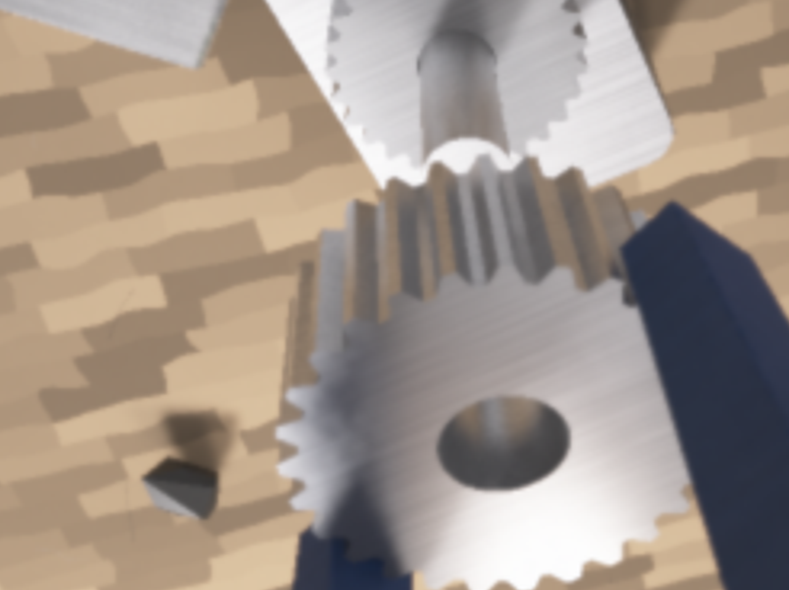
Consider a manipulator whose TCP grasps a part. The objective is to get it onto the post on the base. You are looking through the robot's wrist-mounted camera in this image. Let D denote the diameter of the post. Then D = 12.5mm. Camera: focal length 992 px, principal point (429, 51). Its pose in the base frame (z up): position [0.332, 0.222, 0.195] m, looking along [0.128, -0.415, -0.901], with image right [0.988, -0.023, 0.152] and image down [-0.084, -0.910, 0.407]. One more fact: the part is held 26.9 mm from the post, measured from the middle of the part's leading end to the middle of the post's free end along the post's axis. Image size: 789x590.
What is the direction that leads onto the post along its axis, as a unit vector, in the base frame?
[0.13, 0.06, -0.99]
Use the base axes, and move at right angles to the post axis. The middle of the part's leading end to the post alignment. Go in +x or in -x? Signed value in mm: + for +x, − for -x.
-0.2
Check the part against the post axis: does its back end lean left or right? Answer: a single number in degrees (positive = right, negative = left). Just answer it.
+2
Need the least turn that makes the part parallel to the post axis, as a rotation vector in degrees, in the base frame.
[1, -2, 0]
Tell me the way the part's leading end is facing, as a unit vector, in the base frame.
[0.09, 0.04, -1.00]
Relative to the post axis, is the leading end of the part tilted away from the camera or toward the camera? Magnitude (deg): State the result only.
away, 1°
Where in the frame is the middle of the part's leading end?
(483, 316)
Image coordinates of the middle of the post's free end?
(467, 177)
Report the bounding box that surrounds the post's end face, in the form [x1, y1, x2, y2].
[422, 139, 513, 214]
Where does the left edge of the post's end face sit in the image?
(422, 181)
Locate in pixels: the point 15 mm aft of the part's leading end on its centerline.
(500, 420)
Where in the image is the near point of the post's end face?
(463, 139)
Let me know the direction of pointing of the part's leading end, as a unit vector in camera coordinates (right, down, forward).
[-0.06, -0.45, 0.89]
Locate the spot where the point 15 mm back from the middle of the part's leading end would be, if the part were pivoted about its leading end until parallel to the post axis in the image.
(494, 422)
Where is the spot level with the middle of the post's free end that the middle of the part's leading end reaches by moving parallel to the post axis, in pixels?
(469, 178)
